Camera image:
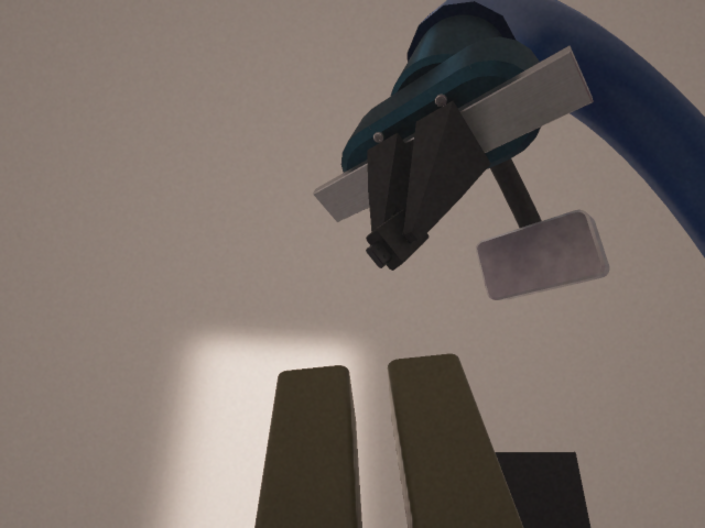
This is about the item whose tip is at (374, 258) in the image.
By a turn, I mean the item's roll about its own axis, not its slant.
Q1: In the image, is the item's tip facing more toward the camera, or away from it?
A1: toward
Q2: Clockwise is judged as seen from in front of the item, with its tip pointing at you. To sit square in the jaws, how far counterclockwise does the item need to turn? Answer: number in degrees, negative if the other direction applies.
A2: -14
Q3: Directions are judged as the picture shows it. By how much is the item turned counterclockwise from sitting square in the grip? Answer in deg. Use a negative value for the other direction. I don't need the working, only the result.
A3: 14
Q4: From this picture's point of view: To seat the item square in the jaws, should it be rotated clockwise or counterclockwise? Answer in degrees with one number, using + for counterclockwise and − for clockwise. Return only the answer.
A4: -14
